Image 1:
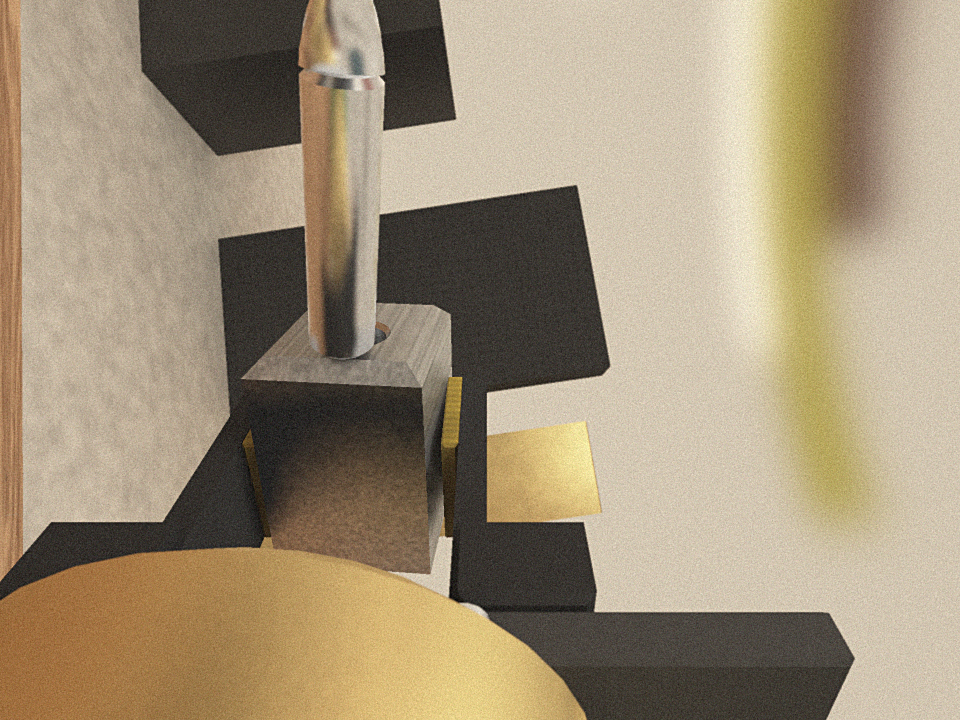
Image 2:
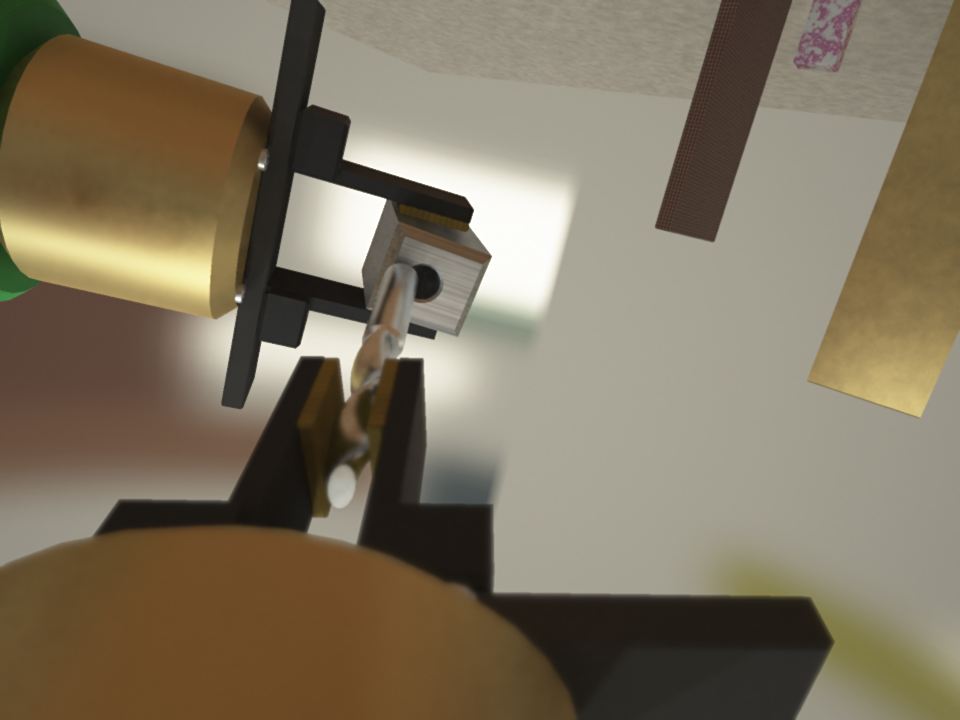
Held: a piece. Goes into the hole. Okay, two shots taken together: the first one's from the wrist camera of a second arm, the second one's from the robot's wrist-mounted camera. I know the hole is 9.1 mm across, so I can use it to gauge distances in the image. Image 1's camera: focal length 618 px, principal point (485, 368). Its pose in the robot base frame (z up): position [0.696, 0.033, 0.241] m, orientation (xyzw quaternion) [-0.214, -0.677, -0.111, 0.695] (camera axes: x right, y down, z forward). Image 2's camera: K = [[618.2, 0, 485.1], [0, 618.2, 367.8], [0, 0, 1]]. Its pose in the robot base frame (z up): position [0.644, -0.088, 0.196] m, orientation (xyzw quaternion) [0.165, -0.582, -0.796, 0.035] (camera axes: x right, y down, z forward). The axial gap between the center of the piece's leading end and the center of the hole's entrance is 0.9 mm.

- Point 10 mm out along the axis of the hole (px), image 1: (347, 265)
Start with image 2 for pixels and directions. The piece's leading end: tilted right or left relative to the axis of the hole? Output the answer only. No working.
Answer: Right
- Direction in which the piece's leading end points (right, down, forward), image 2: [0.00, -0.52, 0.85]
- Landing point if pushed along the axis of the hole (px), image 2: (401, 276)
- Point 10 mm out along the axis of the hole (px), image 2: (428, 297)
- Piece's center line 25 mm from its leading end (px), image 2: (388, 324)
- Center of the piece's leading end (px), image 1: (342, 344)
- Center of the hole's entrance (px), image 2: (422, 283)
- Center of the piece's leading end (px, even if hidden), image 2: (401, 278)
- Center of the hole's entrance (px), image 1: (353, 333)
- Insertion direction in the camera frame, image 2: [-0.21, -0.45, 0.87]
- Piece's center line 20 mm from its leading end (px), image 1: (342, 202)
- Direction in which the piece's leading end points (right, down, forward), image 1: [-0.14, 0.79, 0.59]
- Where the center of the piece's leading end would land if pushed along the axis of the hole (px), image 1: (342, 350)
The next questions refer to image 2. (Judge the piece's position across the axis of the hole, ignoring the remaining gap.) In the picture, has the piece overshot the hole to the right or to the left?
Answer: It has overshot to the left.
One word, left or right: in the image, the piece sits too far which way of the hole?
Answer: left
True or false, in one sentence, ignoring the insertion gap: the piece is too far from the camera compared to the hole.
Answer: False, it is not too far from the camera.
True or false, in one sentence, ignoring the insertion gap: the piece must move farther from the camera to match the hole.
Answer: True, it must move farther from the camera.
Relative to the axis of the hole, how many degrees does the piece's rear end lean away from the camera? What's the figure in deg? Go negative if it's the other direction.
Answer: 1
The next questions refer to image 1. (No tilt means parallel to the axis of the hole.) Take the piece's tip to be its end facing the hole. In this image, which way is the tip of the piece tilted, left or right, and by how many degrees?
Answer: Left, 5 degrees
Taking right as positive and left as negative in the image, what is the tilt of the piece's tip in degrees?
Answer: -5°
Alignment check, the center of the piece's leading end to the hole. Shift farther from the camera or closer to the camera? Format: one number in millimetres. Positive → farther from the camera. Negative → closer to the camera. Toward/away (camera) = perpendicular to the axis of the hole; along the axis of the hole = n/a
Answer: 6
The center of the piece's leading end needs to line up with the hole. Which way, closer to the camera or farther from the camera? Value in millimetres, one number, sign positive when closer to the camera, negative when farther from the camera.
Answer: -6
